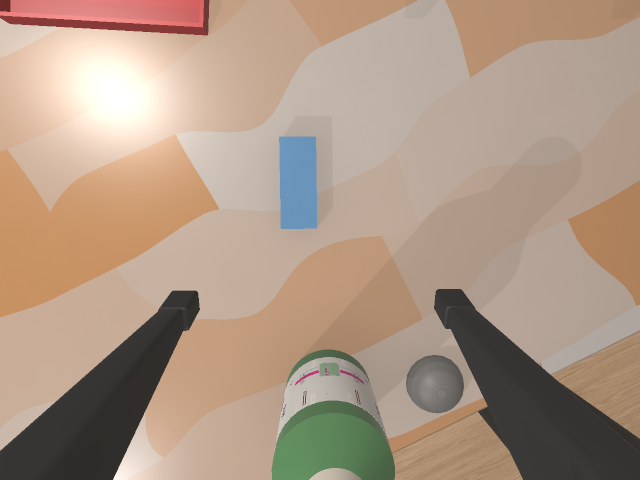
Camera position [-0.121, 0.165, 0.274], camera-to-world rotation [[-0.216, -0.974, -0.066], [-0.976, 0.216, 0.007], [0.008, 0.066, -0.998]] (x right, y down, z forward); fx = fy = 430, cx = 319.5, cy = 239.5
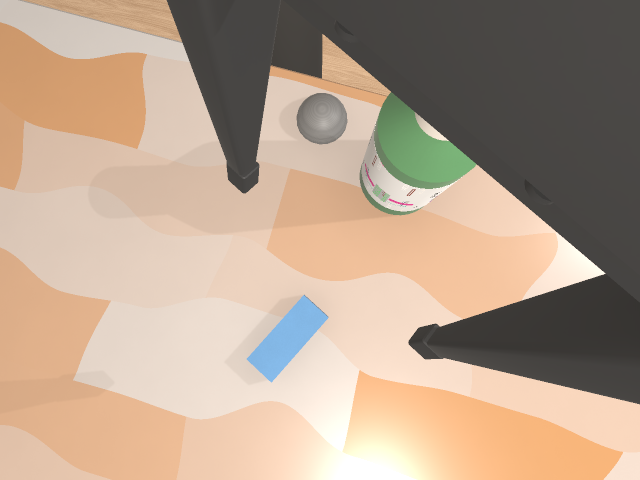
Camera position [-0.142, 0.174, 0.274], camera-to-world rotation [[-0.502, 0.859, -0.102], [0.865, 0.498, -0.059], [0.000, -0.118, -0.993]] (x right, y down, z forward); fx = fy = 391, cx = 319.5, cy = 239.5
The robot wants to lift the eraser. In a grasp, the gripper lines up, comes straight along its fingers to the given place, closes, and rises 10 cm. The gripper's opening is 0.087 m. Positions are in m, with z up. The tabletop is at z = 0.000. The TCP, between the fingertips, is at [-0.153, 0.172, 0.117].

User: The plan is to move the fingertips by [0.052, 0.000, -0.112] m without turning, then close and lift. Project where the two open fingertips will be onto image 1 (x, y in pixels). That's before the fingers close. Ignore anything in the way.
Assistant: [228, 182] and [368, 182]

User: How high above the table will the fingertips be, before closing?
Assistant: 0.005 m

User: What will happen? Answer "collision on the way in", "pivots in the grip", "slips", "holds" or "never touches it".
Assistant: holds
